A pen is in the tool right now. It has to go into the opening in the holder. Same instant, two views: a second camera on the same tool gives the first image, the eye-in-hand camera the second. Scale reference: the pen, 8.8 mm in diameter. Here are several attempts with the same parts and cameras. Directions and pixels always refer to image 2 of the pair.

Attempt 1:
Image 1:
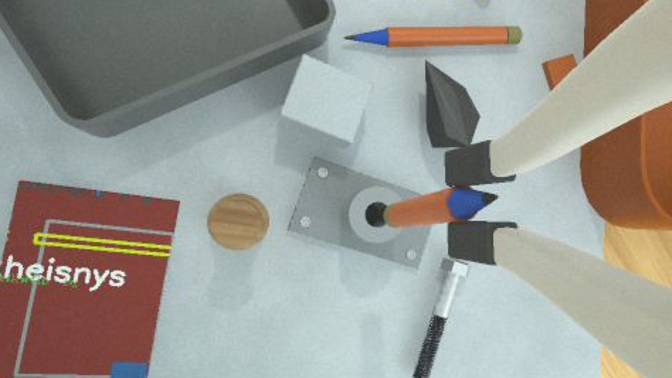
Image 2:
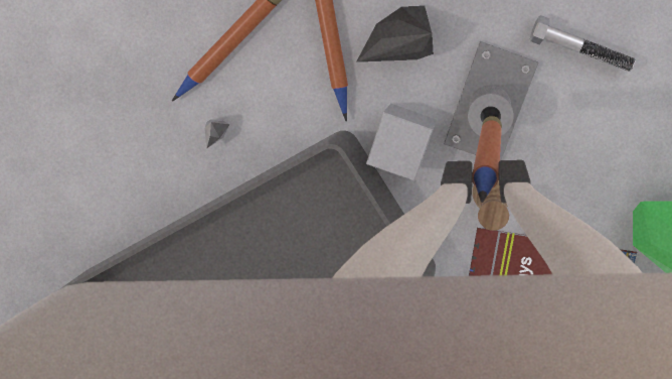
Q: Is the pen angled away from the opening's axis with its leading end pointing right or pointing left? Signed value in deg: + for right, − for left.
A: 2.7

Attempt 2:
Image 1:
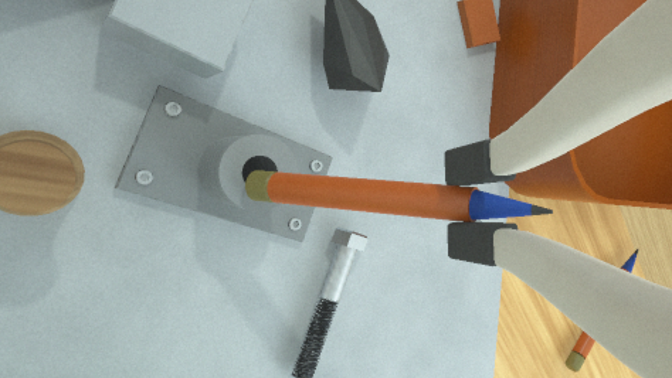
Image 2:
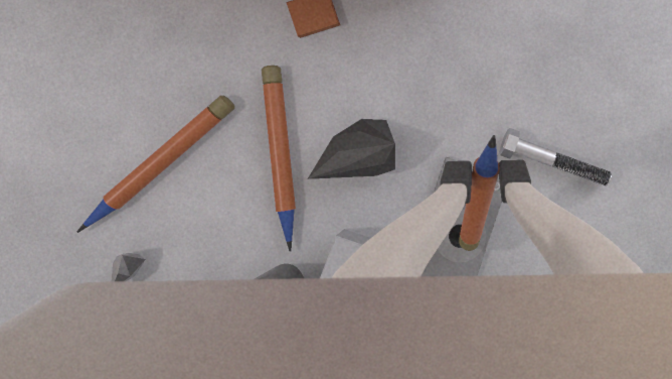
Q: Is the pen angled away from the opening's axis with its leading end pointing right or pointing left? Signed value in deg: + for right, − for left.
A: -1.4
